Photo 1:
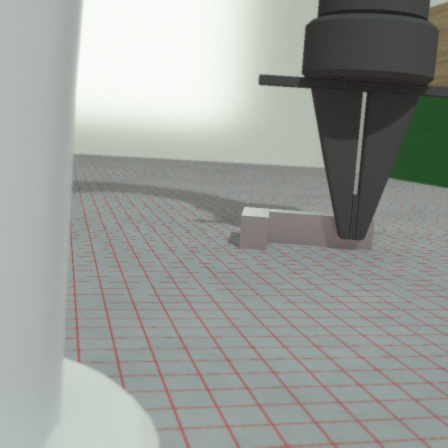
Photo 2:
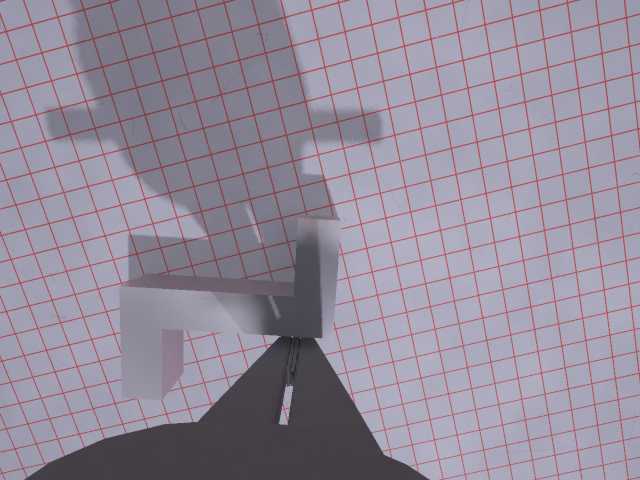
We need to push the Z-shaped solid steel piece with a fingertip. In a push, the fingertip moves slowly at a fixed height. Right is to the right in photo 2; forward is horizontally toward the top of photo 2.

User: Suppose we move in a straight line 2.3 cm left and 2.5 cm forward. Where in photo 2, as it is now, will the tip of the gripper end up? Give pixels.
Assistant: (241, 285)

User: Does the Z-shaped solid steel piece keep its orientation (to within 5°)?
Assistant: No.

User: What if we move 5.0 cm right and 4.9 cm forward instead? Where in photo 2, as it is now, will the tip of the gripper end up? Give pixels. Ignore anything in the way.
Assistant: (415, 230)

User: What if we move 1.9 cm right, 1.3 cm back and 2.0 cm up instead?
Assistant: (342, 396)
